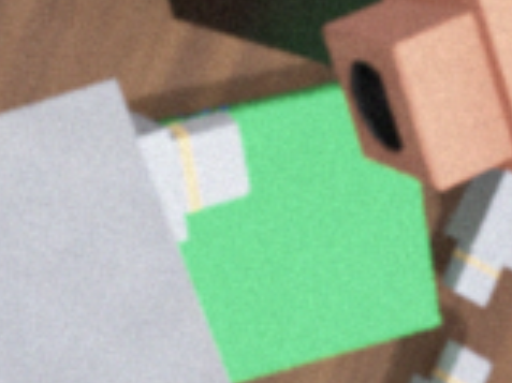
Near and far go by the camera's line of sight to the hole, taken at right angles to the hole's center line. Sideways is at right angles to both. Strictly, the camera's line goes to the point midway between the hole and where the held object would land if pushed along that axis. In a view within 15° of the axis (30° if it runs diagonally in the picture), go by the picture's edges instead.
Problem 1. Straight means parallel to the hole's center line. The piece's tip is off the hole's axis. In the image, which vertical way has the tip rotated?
Down
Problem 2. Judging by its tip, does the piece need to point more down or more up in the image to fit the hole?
up
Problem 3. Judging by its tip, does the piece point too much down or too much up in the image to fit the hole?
down
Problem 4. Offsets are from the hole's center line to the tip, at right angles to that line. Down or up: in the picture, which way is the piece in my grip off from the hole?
up
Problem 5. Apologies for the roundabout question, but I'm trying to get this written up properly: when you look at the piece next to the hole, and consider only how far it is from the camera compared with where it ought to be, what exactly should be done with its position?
Move it closer to the camera
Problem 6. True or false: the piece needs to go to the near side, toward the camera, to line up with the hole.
True
